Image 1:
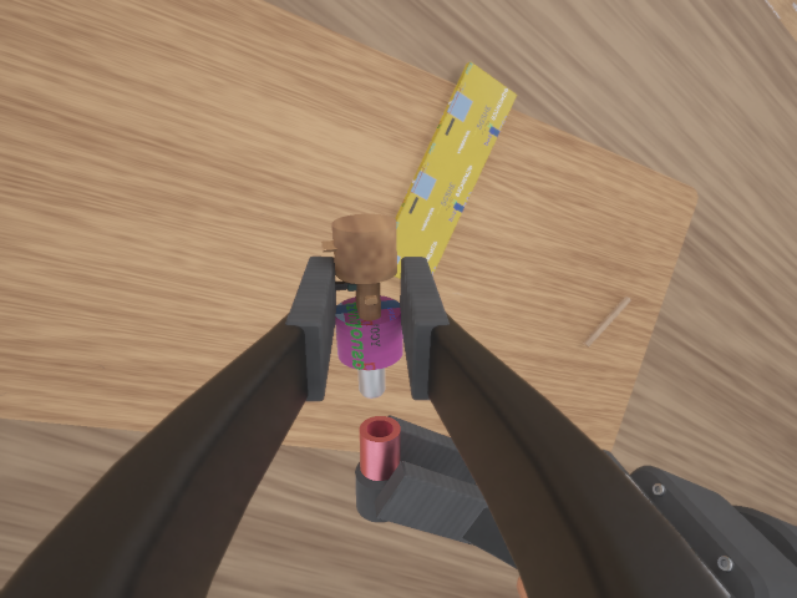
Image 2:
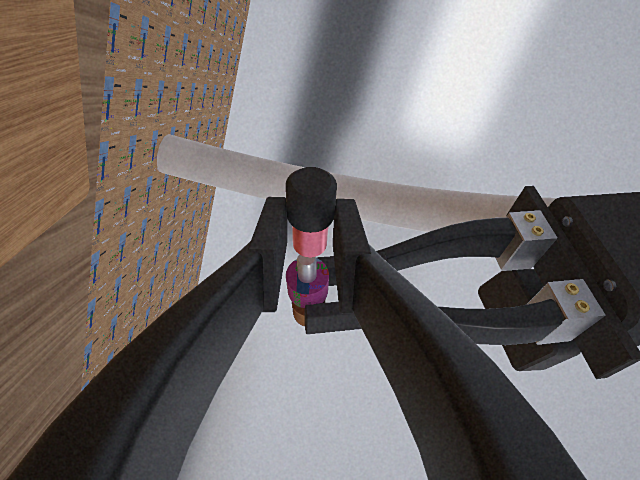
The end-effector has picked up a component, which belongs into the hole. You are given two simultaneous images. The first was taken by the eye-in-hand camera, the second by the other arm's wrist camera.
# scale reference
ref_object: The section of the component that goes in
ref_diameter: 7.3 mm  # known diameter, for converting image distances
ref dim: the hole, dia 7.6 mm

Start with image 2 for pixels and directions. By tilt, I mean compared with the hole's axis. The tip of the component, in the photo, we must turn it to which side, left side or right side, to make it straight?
right
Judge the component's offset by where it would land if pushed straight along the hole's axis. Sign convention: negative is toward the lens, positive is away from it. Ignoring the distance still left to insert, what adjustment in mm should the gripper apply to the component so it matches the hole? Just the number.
-1.9
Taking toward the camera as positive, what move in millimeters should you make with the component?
1.9 mm
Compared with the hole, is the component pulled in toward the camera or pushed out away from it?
Pushed out
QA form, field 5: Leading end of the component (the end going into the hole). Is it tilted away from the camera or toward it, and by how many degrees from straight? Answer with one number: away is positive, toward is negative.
-2°
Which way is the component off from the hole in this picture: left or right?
left
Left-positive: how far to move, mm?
-1.1 mm
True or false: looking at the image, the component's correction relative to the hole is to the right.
True
